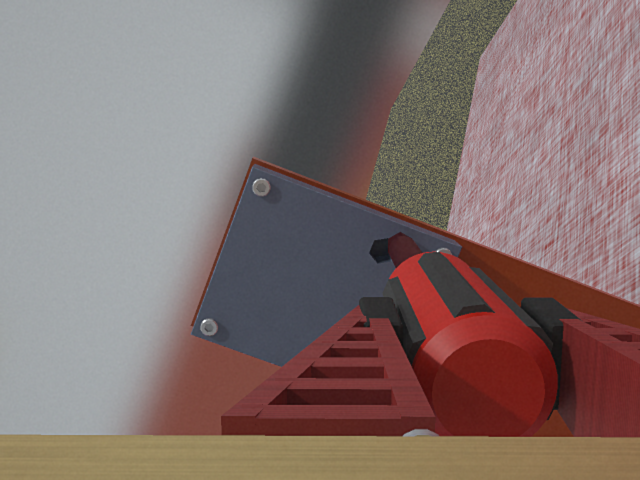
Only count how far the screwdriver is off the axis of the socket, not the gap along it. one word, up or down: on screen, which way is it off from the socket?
up
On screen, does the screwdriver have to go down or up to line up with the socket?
Down
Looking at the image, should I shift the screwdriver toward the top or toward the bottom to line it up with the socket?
Shift it toward the bottom of the image.
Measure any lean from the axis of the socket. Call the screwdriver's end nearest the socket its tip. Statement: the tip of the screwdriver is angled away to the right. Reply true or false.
true
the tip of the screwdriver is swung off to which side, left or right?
right
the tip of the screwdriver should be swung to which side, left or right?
left
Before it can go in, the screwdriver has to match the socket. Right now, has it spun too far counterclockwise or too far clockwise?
counterclockwise
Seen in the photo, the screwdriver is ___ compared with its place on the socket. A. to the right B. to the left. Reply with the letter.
A
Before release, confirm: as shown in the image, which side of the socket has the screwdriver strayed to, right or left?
Right
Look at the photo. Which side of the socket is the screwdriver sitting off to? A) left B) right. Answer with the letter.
B
